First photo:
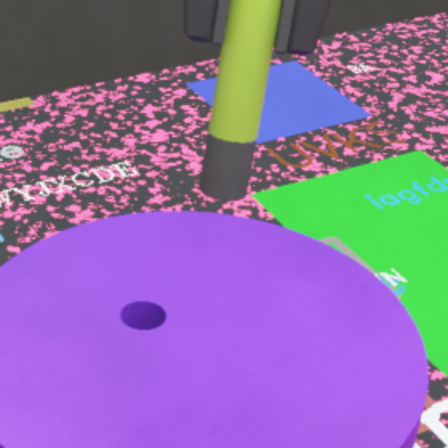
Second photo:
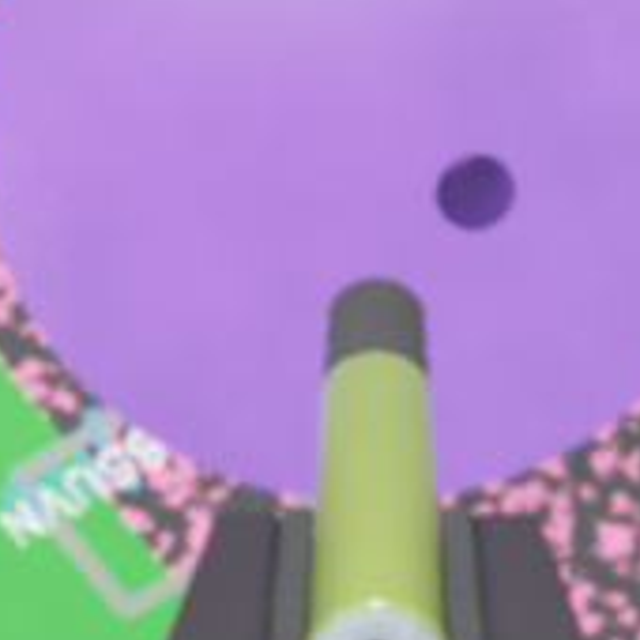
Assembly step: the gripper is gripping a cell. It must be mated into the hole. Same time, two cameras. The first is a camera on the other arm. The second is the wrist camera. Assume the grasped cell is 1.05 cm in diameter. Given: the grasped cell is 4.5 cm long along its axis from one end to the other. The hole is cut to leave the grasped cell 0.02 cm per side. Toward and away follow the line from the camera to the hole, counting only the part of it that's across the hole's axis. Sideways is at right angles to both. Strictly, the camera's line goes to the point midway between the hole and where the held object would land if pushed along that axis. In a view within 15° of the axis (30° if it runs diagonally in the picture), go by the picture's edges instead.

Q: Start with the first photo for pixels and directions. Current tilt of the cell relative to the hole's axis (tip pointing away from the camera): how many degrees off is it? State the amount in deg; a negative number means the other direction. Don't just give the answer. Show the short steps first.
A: If it were straight, the cell would be seen about 58° from end-on
It's seen about 69° from end-on
Its back end leans 69 - 58 = 11° away from the camera, so its tip points towards the camera
So: -11
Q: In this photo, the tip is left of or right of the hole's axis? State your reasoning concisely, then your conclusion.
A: Tip at [222, 192], hole at [143, 315]
Gap along the axis ≈ 33.3 mm
Pushed straight in, it lands at [212, 312]
Its miss has a component of 69.2 px right
Scale that way ≈ 4.24 px/mm
Offset = 69.2 / 4.24 = 16.3 mm
So: Right
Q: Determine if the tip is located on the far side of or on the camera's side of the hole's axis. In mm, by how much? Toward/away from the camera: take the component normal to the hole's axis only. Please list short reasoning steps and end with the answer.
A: The first photo: tip at [222, 192], hole at [143, 315]
The second photo: tip at [376, 316], hole at [475, 192]
Let g be the gap along the axis, d the offset away from the first photo's camera, and s the offset to the right in the first photo
s ≈ 16.3 mm
In the first photo it looks 27.3 mm out along the axis: 0.78 g + 0.62 d - 0.03 s = 27.3
In the second photo it looks 6.6 mm out along the axis: 0.35 g + 0.83 d - 0.44 s = 6.6
Solving: g = 33.8 mm, d = 2.4 mm
So: 2.4 mm to the far side
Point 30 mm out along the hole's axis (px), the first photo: [146, 208]
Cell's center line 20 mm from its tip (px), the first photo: [237, 104]
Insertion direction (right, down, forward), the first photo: [-0.02, 0.80, 0.59]
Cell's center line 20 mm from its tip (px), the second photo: [376, 441]
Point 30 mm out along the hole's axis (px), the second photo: [520, 275]
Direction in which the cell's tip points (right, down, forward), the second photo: [0.00, -0.45, 0.89]
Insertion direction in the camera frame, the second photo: [-0.09, -0.27, 0.96]
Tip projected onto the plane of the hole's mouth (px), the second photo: [354, 216]
